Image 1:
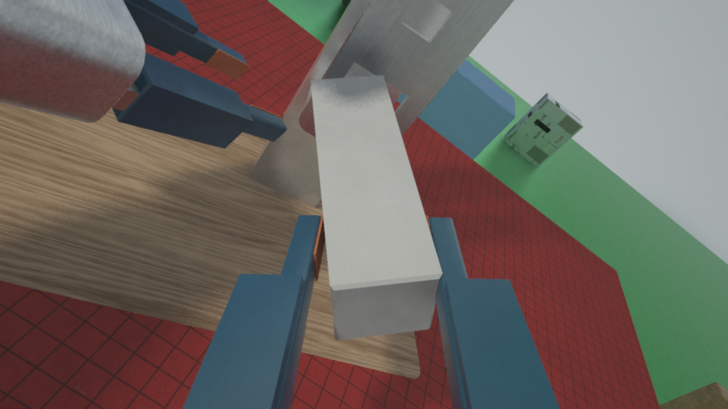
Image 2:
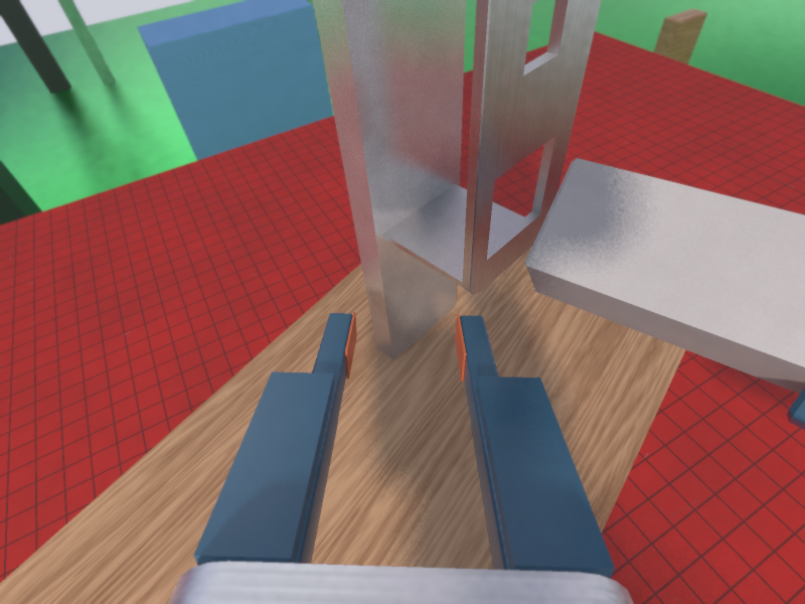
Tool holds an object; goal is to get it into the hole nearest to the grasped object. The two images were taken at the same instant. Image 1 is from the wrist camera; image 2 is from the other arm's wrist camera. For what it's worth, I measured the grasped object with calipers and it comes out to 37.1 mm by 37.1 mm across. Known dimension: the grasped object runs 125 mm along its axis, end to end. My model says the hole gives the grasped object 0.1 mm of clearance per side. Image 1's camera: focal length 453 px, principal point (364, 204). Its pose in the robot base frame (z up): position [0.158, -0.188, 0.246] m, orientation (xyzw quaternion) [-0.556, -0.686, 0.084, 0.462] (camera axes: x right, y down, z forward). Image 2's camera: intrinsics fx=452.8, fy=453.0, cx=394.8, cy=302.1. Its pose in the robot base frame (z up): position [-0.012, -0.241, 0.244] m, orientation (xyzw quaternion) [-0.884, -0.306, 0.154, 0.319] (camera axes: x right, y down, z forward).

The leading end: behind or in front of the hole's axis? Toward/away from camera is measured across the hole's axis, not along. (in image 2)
in front
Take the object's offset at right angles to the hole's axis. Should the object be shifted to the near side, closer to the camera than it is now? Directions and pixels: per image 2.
No
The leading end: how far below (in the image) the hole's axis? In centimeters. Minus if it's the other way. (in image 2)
+0.5
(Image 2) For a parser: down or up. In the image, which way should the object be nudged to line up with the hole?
up
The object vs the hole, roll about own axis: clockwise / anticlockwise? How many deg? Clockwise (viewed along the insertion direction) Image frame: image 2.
33° anticlockwise
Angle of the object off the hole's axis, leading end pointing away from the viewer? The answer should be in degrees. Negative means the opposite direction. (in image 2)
-9
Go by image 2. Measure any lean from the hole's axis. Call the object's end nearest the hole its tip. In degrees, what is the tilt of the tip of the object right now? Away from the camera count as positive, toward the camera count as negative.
-9°
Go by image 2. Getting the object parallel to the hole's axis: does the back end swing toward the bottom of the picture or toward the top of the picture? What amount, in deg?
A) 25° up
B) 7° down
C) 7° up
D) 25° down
B
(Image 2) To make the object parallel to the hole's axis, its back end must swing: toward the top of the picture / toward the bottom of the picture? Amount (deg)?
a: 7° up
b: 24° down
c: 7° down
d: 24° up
c
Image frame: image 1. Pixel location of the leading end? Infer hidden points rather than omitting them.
(347, 106)
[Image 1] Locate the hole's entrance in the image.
(364, 104)
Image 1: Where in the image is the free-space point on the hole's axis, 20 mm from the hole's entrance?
(363, 121)
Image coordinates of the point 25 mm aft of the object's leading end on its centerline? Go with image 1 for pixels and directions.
(353, 135)
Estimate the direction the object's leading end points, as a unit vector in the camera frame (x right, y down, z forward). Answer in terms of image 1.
[-0.13, -0.73, 0.67]
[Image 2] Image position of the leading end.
(550, 230)
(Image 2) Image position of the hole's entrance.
(520, 199)
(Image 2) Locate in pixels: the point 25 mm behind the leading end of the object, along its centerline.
(625, 254)
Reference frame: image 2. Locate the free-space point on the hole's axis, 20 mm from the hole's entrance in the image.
(566, 220)
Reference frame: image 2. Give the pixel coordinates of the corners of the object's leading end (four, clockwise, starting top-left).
(571, 162), (571, 205), (533, 287), (525, 262)
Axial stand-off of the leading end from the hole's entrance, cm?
2.1 cm
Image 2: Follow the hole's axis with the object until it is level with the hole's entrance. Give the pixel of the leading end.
(502, 207)
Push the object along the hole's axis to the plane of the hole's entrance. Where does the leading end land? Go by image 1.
(349, 89)
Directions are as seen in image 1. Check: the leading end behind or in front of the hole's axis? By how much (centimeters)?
0.9 cm in front
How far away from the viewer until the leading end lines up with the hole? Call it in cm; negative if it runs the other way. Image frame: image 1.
+0.9
